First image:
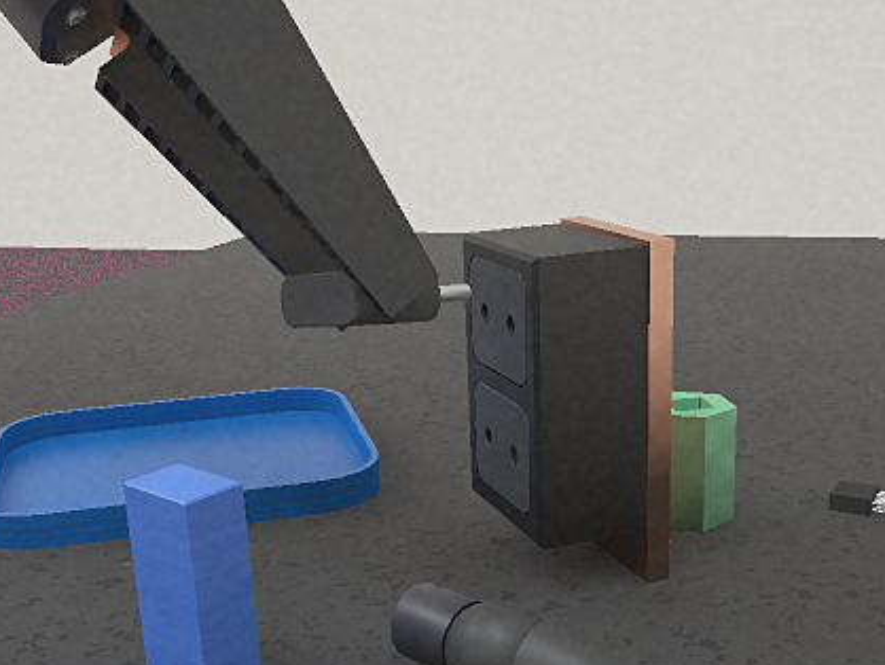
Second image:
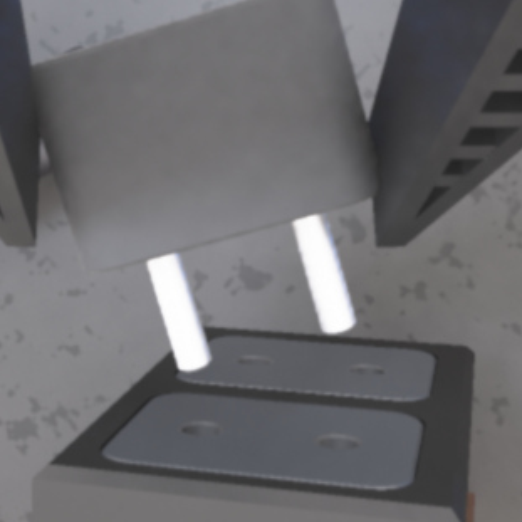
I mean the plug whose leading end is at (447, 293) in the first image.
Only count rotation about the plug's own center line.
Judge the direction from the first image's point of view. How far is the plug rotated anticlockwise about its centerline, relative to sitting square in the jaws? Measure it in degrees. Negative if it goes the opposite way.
-5
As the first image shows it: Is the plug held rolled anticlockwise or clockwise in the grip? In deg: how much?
clockwise, 5°
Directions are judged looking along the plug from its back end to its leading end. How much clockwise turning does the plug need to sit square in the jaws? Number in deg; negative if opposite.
-5
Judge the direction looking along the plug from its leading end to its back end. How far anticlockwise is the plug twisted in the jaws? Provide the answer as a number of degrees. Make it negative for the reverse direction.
5
